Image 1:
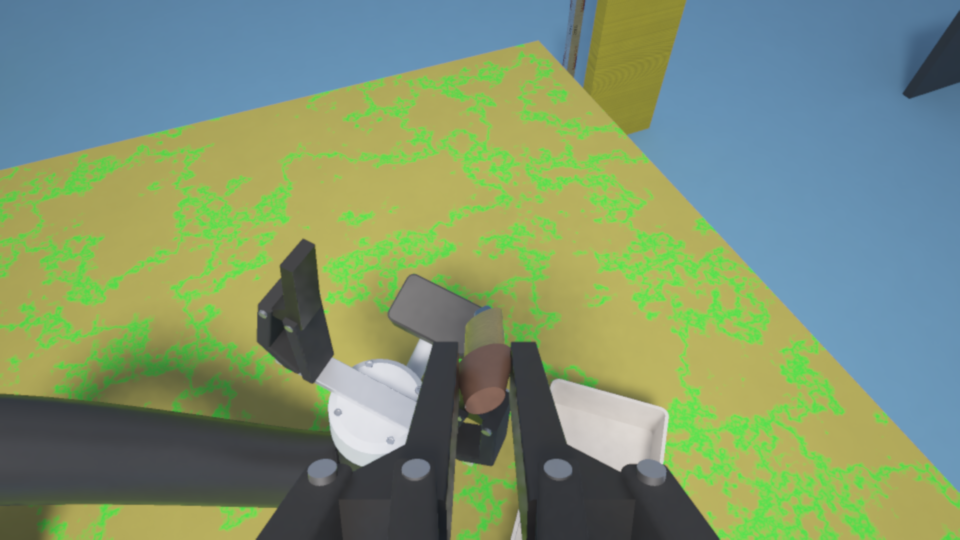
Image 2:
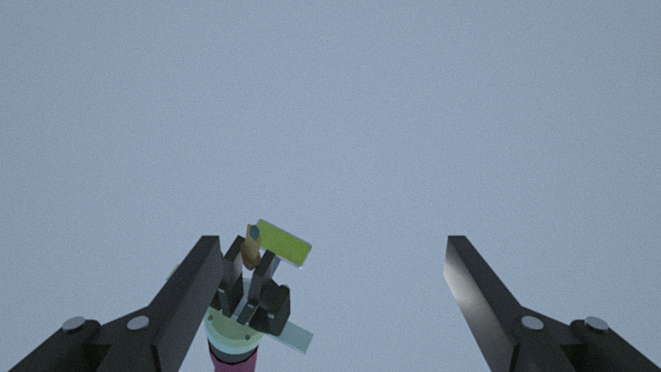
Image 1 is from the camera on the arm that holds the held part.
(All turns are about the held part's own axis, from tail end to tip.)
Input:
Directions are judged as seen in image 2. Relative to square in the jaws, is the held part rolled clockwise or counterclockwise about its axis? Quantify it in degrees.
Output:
31 deg clockwise
